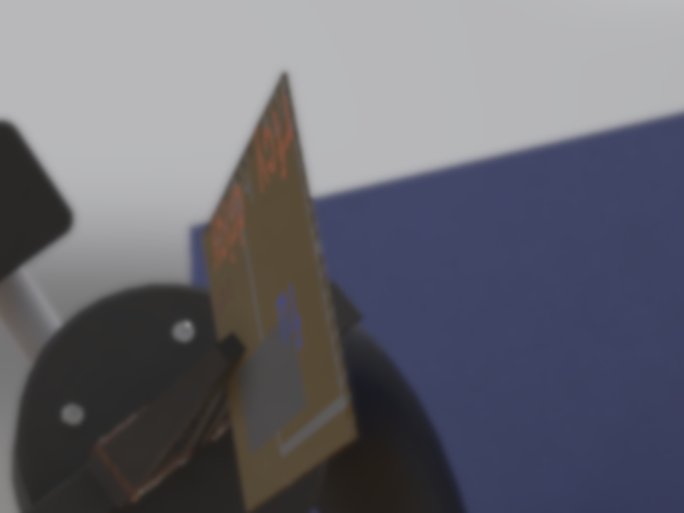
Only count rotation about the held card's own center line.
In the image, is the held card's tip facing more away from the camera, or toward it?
toward

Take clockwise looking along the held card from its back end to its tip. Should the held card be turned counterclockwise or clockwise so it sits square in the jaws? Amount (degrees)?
29 degrees clockwise

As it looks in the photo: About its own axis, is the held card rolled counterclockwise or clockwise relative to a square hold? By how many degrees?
29 degrees clockwise
